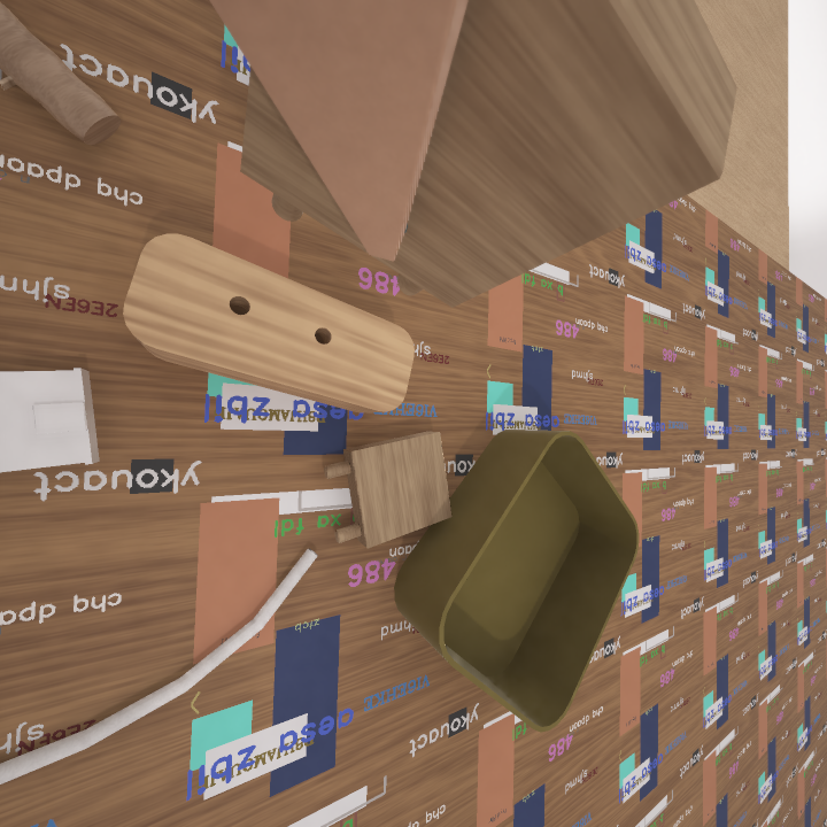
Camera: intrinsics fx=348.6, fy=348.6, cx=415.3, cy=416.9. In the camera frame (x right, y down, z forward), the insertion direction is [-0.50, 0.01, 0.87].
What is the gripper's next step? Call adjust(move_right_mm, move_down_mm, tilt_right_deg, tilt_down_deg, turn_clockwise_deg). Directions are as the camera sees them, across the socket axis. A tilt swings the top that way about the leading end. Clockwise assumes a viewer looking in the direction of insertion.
adjust(-5.3, 2.1, 0, 0, -6)
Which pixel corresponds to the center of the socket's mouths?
[283, 321]
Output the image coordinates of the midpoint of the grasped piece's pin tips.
[352, 249]
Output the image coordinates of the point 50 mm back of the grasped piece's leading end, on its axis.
[492, 72]
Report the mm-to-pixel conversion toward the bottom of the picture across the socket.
2.5
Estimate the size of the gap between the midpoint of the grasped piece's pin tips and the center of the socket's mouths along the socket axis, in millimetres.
66.2 mm
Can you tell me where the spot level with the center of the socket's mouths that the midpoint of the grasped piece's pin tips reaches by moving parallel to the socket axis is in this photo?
[297, 318]
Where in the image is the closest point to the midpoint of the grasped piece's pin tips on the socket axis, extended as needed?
[331, 252]
